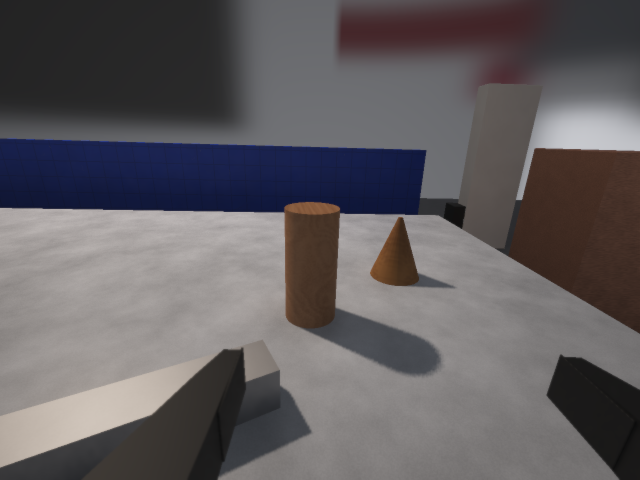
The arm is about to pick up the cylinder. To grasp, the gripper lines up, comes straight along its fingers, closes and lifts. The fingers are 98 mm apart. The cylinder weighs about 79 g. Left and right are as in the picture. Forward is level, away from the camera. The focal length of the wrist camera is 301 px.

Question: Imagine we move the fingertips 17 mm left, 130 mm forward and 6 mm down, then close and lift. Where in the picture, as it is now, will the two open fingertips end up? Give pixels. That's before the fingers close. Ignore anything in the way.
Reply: [263, 246] and [397, 249]

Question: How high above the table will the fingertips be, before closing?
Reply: 68 mm

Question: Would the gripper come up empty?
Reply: Yes.
